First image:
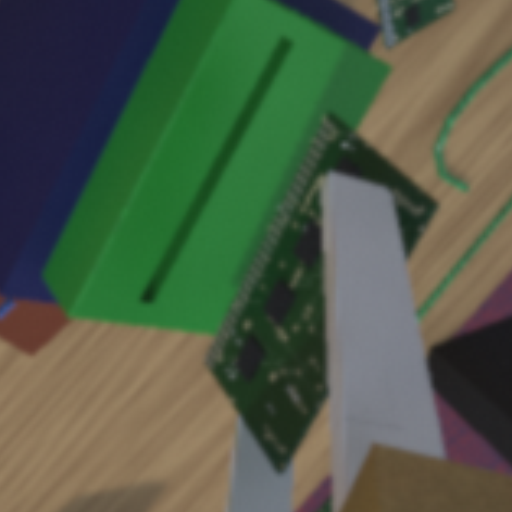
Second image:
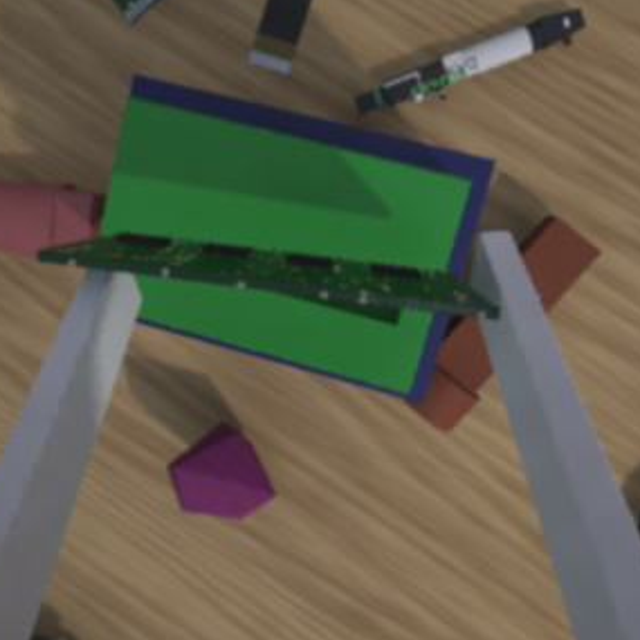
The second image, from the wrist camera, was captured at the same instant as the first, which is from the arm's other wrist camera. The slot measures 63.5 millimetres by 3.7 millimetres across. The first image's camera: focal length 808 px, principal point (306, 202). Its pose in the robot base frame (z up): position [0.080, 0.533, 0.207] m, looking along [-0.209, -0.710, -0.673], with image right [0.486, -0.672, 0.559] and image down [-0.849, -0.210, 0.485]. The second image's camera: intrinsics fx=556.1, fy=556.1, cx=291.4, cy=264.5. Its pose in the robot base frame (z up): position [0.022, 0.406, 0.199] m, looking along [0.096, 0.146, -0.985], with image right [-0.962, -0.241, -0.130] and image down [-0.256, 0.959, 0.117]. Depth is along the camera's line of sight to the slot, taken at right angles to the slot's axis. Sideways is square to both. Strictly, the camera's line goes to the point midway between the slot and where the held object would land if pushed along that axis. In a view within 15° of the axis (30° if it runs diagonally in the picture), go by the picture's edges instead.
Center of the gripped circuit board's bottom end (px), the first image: (263, 243)
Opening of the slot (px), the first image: (213, 176)
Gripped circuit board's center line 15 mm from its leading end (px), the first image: (302, 288)
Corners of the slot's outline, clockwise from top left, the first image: (281, 35), (294, 42), (152, 303), (138, 301)
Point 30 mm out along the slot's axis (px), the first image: (293, 252)
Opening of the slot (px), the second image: (255, 278)
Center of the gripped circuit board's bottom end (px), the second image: (283, 254)
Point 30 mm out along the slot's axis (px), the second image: (220, 305)
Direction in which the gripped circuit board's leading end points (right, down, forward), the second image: [0.07, -0.14, 0.99]
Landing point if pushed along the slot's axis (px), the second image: (293, 248)
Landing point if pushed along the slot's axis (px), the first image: (230, 210)

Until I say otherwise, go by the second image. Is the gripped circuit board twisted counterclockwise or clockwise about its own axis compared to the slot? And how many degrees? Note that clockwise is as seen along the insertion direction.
7 deg counterclockwise

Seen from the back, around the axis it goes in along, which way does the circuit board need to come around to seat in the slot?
Clockwise

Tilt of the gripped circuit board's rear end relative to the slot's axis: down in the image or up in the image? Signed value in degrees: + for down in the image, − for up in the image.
1

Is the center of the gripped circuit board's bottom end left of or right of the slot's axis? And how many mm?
8.1 mm right

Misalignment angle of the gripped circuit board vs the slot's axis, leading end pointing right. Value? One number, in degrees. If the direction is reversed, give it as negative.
-4

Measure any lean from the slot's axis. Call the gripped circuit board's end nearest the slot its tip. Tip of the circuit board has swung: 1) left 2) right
1

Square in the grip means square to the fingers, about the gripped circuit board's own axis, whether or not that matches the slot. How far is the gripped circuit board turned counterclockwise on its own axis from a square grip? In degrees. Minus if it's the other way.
-9

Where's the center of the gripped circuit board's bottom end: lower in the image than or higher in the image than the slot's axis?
Higher

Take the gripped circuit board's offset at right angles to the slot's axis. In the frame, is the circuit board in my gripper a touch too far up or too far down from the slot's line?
up
